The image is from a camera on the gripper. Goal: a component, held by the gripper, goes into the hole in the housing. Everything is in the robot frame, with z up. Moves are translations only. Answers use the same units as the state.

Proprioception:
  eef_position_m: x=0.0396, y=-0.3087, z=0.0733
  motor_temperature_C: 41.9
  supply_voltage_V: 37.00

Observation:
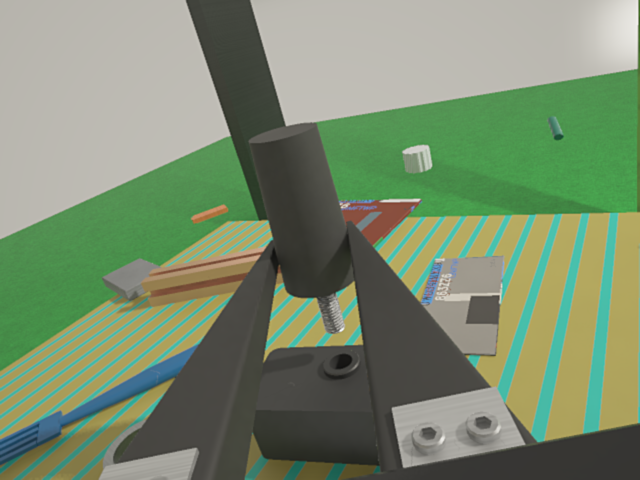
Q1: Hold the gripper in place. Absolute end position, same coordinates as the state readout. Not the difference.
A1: x=0.0396, y=-0.3087, z=0.0733

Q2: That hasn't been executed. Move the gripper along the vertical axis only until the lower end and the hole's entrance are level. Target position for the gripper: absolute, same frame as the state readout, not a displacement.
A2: x=0.0396, y=-0.3087, z=0.0641
